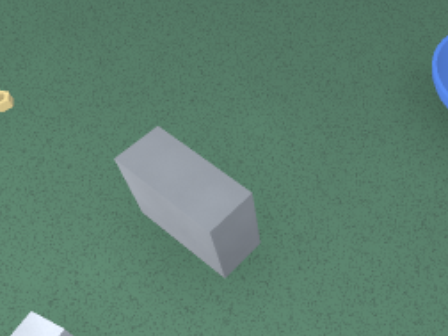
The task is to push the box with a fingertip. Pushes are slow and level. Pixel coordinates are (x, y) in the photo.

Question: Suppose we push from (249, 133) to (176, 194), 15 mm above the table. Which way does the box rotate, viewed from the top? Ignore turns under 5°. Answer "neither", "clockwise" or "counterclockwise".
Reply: counterclockwise
